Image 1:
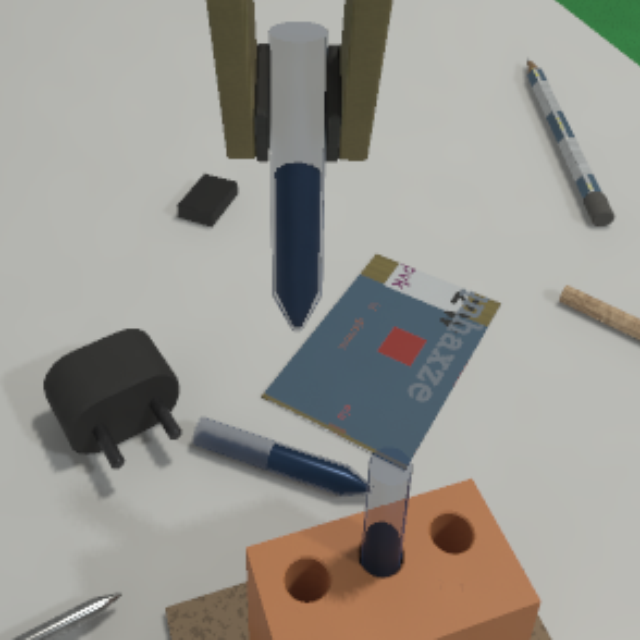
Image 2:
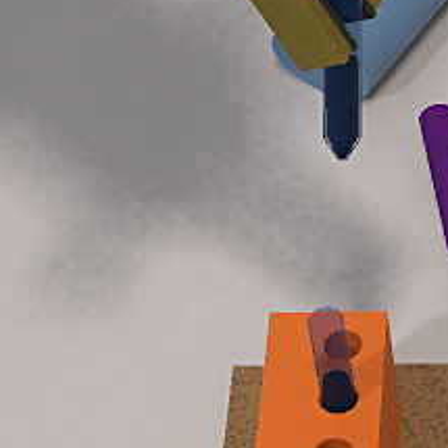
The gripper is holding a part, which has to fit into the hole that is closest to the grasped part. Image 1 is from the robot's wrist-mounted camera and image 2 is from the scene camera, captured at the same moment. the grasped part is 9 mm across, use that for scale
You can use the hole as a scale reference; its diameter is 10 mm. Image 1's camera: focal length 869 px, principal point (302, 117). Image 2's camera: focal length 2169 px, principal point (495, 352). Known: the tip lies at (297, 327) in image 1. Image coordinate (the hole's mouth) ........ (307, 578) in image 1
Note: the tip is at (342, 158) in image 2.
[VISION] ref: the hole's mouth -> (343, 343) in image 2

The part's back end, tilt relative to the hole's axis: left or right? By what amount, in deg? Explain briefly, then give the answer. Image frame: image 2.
Tip at (342, 158)
50 mm back along its center line: (341, 8)
If it were straight, that would be at (319, 4)
The difference has a component of 20.8 px right
At about 4.52 px/mm, that's 20.8 / 4.52 = 4.6 mm
Its back end leans asin(4.6 / 50) = 5° that way, so its tip points left
So: 5 deg right
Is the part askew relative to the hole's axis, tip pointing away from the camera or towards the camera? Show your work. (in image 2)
If it were straight, the part would be seen about 44° from end-on
It's seen about 41° from end-on
Its back end leans 44 - 41 = 3° towards the camera, so its tip points away from the camera
So: Away
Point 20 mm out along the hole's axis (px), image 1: (308, 524)
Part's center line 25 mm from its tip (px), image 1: (297, 212)
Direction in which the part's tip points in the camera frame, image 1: [-0.01, 0.90, 0.45]
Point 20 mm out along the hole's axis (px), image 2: (335, 295)
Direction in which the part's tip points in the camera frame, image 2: [-0.05, 0.59, 0.80]
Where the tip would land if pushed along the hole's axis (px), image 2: (368, 340)
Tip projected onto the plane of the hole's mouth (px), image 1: (293, 551)
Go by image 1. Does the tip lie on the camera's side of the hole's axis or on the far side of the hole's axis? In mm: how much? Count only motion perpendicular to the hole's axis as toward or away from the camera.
6.2 mm to the far side
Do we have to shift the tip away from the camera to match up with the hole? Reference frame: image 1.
No
